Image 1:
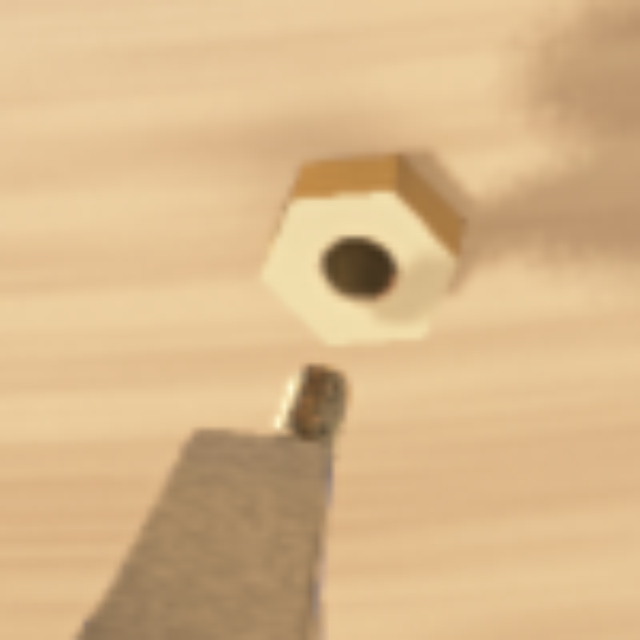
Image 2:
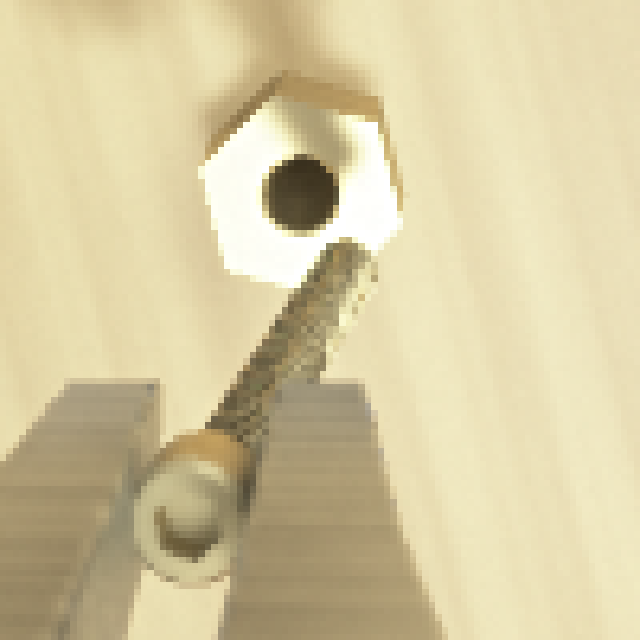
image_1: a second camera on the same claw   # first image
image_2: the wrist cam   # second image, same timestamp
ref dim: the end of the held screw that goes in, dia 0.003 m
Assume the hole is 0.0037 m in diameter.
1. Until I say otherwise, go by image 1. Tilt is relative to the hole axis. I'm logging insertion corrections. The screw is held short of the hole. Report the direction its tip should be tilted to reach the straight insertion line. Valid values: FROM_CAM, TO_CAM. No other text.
TO_CAM
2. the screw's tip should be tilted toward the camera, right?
yes
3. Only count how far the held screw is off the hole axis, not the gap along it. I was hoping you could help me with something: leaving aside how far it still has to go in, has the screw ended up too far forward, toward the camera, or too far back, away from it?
back
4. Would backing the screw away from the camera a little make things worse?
Yes
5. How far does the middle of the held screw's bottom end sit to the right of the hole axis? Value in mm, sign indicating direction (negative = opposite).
-0.4
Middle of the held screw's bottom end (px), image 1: (320, 389)
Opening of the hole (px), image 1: (358, 270)
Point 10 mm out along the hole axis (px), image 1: (333, 373)
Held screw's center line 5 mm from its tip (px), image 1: (308, 430)
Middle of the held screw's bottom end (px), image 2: (348, 267)
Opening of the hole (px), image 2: (300, 196)
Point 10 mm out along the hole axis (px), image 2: (284, 270)
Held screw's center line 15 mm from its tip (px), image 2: (267, 397)
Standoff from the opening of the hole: 7.5 mm
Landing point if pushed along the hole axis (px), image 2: (356, 212)
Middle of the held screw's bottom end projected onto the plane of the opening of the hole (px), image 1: (340, 312)
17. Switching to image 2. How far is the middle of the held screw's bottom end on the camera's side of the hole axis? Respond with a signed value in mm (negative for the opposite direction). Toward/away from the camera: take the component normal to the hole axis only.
-0.3
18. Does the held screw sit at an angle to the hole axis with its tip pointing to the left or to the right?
Right
